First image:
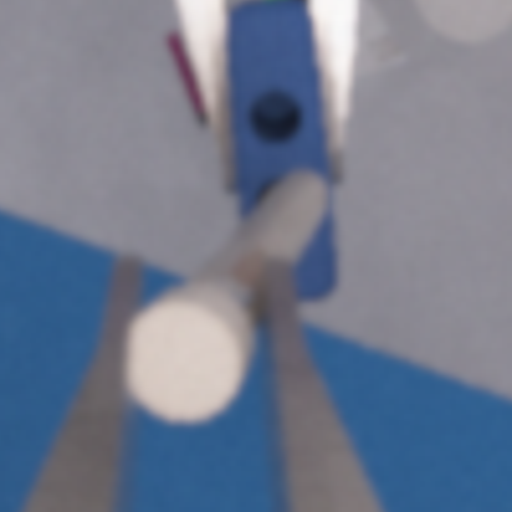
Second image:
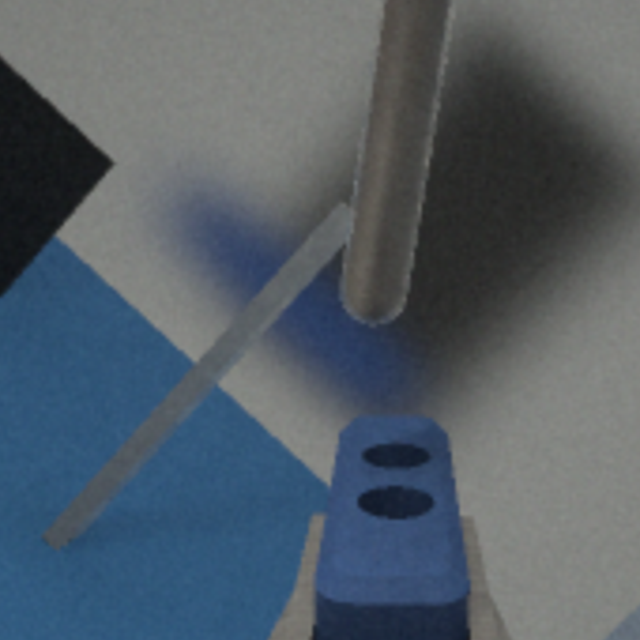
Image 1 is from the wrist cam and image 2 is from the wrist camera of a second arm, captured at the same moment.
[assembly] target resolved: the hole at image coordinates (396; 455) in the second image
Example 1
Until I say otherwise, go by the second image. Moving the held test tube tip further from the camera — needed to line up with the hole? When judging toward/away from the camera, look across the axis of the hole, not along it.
yes
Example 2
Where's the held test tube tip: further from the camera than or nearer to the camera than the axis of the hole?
nearer
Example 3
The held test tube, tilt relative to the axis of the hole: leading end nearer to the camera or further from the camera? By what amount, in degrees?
2° further
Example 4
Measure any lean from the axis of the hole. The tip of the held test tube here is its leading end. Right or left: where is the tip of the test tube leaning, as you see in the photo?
left
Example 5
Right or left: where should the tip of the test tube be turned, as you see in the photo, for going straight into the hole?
right
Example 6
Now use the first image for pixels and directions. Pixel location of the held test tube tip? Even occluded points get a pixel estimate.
(305, 193)
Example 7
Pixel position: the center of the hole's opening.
(283, 203)
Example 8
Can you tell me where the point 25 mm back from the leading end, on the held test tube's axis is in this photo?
(286, 218)
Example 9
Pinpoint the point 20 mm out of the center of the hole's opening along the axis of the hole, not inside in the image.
(284, 223)
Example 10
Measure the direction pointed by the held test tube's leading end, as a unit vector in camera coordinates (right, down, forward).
[0.24, -0.09, 0.97]
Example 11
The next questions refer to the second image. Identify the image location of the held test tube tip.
(368, 322)
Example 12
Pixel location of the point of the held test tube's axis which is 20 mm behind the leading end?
(390, 178)
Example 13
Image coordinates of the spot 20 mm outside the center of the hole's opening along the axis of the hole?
(397, 329)
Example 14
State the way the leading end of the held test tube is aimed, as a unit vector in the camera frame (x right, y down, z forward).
[-0.15, 0.92, 0.35]
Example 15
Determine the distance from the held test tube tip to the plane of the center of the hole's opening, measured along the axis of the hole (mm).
22.3
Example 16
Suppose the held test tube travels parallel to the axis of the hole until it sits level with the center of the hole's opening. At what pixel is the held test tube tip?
(368, 469)
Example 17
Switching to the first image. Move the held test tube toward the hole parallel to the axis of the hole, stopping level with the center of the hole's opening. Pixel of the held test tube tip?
(301, 173)
